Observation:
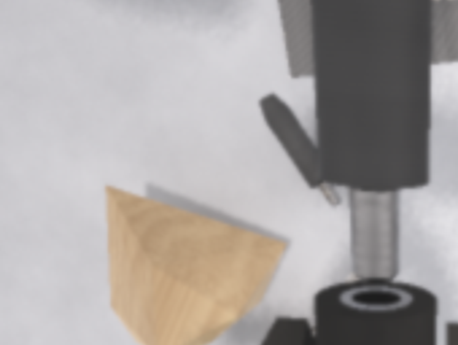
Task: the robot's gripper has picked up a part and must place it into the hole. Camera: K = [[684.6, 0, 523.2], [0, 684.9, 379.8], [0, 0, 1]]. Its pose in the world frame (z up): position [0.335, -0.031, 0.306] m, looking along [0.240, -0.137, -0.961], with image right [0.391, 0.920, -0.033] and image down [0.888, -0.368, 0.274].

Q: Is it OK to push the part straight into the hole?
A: Yes. It's lined up and straight, so guide it straight in.
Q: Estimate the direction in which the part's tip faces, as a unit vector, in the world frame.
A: [0.87, -0.46, -0.16]
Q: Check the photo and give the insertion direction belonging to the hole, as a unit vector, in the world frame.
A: [0.87, -0.46, -0.16]
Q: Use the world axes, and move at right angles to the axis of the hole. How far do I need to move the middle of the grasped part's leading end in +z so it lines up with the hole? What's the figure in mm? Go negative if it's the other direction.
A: 0
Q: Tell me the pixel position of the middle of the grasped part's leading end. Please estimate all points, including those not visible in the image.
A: (376, 277)
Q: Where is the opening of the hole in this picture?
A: (376, 298)
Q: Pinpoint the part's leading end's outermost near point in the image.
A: (376, 283)
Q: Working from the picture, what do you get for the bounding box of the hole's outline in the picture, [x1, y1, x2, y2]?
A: [351, 290, 401, 306]
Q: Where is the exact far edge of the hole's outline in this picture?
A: (376, 290)
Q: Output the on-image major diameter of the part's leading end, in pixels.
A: 34
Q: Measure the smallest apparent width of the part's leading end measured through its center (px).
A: 10
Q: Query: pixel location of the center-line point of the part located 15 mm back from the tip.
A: (374, 140)
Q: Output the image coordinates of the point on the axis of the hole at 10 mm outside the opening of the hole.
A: (375, 211)
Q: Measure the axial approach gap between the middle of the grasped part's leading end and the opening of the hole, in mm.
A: 2
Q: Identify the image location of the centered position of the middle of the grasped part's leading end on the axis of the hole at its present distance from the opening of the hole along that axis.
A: (376, 277)
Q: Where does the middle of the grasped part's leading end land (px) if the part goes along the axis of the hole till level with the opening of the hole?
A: (376, 298)
